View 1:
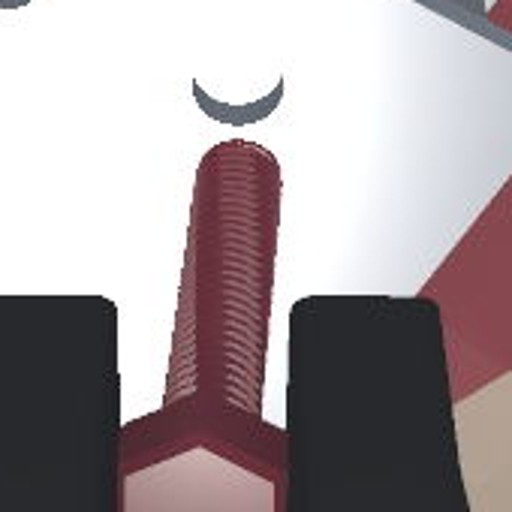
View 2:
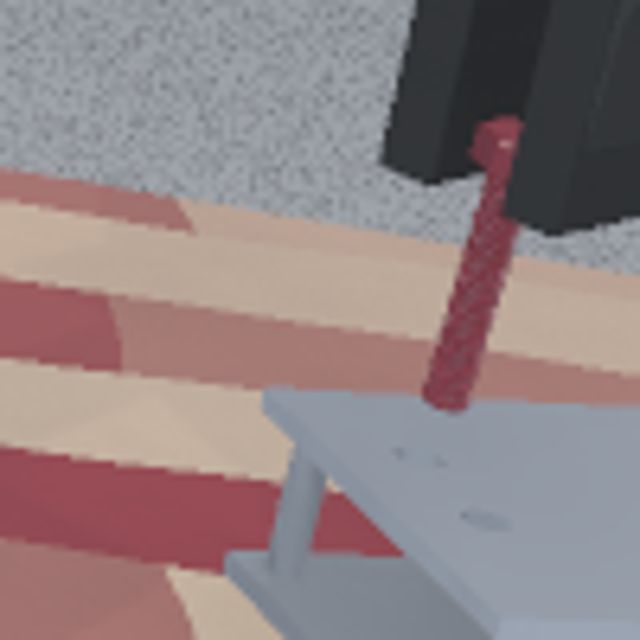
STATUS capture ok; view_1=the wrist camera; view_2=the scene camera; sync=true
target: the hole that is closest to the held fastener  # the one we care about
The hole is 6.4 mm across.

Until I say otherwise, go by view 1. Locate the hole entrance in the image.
(238, 87)
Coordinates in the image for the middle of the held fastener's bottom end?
(239, 174)
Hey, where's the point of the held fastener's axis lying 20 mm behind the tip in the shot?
(218, 348)
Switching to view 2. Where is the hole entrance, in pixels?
(419, 458)
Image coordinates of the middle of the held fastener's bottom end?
(444, 401)
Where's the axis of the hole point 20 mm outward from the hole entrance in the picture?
(457, 303)
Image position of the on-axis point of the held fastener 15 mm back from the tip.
(477, 290)
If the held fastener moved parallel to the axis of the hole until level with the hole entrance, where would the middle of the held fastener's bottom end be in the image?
(431, 454)
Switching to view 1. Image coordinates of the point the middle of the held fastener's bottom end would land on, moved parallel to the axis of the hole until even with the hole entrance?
(238, 119)
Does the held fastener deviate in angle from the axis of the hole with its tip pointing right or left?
Right
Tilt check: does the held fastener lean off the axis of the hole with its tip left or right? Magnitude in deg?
4° right
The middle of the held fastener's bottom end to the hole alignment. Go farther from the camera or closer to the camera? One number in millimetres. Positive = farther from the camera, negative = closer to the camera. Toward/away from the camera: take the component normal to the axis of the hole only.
-2.6
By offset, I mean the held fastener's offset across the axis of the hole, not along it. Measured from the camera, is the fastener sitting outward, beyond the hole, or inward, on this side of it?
Outward
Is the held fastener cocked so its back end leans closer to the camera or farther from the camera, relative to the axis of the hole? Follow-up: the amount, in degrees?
2° closer
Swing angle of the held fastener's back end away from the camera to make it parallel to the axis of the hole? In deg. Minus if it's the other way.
+2
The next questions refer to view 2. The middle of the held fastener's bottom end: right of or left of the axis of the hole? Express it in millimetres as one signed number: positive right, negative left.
+1.3
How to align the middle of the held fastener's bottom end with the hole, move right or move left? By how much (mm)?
1.3 mm left
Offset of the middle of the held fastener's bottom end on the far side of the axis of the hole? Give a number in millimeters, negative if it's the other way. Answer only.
+2.3
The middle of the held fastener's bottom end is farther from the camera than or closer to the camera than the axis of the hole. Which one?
Farther
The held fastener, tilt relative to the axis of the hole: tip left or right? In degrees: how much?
2° left
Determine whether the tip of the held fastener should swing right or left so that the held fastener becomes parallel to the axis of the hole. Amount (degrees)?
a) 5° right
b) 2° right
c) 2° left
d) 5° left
b
